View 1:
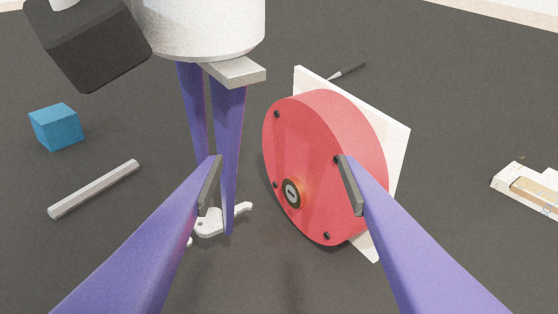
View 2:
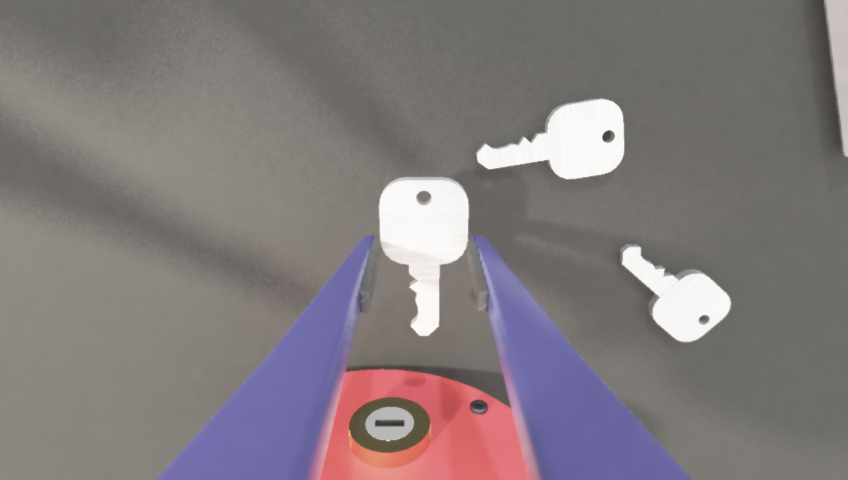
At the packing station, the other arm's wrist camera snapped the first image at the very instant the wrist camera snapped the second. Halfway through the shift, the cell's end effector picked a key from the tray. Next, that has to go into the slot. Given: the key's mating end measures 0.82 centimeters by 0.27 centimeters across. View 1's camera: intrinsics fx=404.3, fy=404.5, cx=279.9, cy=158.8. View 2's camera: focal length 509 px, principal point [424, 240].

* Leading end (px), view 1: [251, 204]
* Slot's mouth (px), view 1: [291, 193]
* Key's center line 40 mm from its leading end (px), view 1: [200, 225]
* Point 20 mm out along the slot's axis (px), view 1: [267, 203]
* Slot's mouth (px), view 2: [389, 422]
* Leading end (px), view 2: [424, 332]
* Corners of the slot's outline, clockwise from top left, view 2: [375, 419], [404, 419], [404, 426], [374, 426]
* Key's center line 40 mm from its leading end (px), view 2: [424, 196]
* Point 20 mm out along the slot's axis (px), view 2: [388, 364]
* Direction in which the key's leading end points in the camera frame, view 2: [0.00, 0.94, 0.35]
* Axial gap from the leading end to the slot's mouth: 2.72 cm
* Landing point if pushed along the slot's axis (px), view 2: [424, 411]
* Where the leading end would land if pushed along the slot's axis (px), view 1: [283, 191]
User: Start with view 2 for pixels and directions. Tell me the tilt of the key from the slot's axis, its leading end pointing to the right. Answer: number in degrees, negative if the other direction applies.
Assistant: 0
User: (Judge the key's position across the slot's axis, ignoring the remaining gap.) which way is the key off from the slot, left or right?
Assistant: right
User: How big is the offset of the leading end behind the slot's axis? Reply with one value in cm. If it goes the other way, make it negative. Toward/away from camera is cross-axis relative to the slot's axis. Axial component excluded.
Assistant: 0.46
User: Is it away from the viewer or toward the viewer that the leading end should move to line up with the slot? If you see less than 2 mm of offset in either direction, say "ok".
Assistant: Toward
